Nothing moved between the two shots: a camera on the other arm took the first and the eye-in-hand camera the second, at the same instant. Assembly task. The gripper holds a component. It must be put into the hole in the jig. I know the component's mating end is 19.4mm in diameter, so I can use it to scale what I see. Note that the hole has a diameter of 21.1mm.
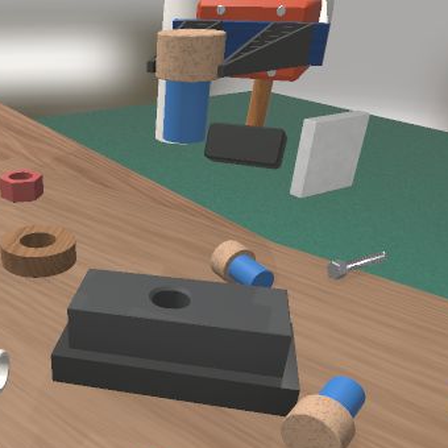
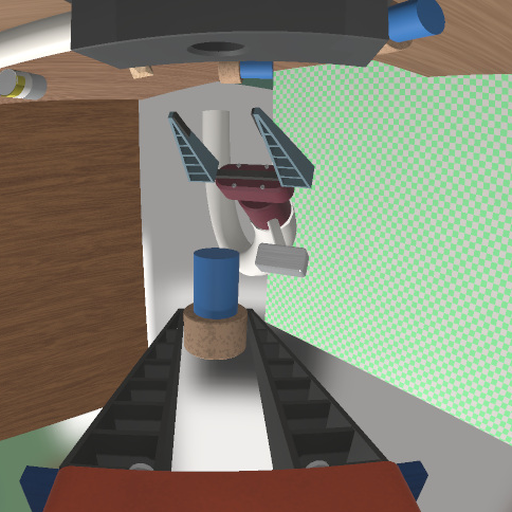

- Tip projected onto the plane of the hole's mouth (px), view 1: (171, 296)
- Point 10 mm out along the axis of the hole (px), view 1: (172, 281)
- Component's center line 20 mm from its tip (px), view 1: (187, 91)
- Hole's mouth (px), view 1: (171, 297)
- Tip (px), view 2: (216, 253)
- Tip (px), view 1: (183, 137)
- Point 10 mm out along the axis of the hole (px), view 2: (218, 72)
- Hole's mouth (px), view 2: (218, 49)
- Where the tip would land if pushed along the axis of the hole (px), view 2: (217, 49)

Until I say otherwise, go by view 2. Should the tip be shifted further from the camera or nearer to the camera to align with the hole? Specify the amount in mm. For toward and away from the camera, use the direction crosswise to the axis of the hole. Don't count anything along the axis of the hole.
0.7 mm further
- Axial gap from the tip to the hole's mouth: 84.8 mm
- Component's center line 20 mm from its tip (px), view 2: (215, 297)
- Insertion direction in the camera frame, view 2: [0.00, -0.92, -0.39]
